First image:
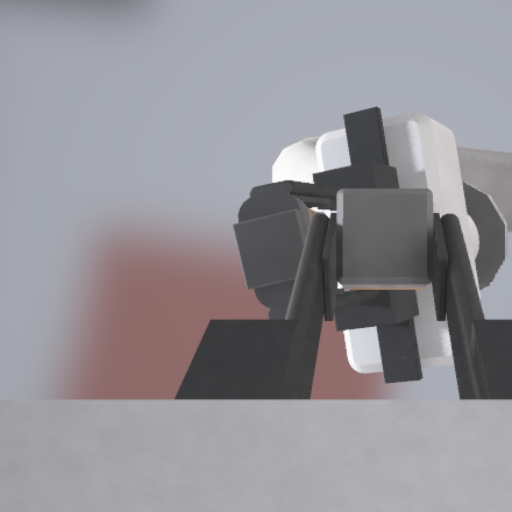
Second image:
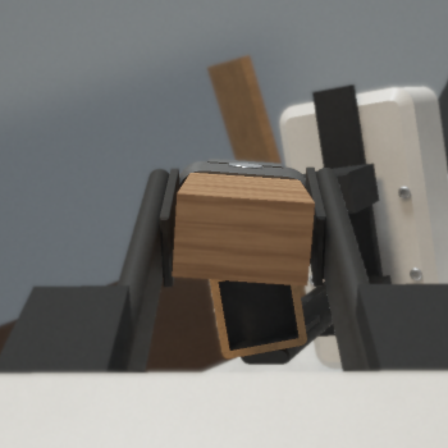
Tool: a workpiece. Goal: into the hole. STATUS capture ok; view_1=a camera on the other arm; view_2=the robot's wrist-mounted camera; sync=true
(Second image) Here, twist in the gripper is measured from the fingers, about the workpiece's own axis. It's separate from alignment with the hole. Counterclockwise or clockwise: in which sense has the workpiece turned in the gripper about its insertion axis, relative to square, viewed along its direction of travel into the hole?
Clockwise
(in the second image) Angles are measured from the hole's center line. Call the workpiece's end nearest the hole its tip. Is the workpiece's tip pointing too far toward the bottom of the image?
No
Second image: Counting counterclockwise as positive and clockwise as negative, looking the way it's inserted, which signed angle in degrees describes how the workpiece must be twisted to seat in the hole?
13°
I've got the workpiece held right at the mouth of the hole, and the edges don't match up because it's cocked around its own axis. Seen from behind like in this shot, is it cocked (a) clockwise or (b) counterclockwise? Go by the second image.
a
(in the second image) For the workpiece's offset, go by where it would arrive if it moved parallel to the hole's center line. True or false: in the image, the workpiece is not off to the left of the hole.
False
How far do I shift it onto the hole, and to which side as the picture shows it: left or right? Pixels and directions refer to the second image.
4.9 mm to the right
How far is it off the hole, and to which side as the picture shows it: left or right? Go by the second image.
4.9 mm to the left
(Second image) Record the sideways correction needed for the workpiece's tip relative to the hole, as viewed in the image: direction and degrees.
Left, 5°
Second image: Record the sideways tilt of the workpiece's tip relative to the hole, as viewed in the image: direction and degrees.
Right, 5°
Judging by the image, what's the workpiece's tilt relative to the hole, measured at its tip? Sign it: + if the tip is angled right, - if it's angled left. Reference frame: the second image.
5°
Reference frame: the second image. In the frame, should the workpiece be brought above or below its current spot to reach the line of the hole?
Below
